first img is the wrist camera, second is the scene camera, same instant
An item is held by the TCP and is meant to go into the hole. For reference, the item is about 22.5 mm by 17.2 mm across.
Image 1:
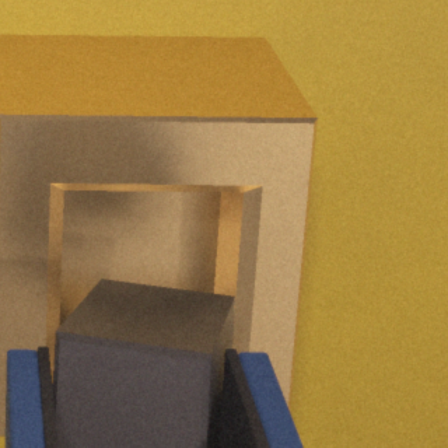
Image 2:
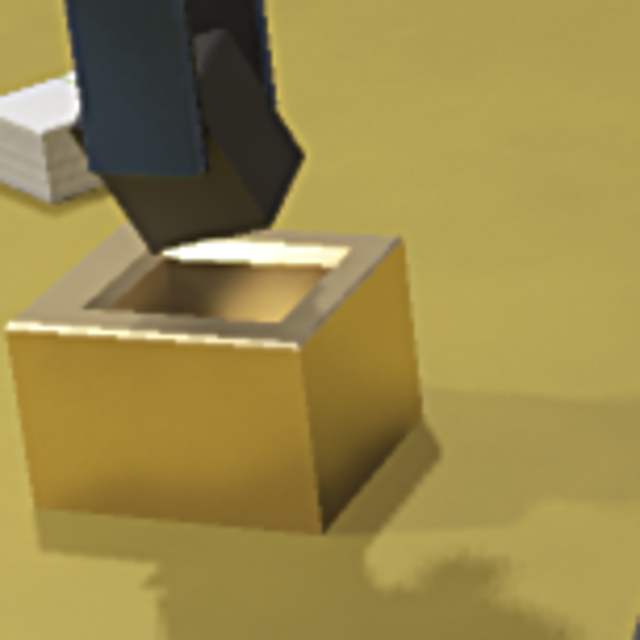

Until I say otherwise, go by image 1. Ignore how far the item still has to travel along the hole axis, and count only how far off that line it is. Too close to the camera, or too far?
Too far.

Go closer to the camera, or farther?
Closer.

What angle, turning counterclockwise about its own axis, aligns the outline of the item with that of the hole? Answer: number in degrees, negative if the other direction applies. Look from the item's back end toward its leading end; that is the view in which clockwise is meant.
0

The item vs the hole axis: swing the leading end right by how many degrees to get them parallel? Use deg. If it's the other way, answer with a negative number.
-13

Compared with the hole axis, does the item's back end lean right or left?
Left

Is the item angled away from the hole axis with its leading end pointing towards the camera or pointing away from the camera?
Away

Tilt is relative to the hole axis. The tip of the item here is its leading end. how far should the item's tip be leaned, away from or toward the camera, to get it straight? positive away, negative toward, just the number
-21°

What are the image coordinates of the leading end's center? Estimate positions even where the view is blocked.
(163, 373)

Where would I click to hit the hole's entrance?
(150, 296)

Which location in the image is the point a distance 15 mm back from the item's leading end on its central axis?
(143, 412)

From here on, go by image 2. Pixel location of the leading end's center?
(231, 208)

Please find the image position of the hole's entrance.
(216, 279)

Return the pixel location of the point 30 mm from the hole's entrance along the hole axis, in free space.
(192, 98)

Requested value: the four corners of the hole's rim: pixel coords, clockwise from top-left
(97, 304), (164, 244), (334, 253), (272, 316)

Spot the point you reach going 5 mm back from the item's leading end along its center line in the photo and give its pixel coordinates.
(215, 184)

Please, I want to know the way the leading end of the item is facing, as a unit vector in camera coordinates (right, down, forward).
[0.48, 0.74, 0.46]

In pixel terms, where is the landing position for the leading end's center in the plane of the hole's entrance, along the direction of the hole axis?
(240, 279)

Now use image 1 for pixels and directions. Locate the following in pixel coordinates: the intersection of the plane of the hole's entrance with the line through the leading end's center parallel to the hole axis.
(151, 321)

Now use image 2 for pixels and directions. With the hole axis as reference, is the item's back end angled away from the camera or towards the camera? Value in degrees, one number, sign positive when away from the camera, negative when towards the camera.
-9

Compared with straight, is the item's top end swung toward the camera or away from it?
The top end is swung toward the camera.
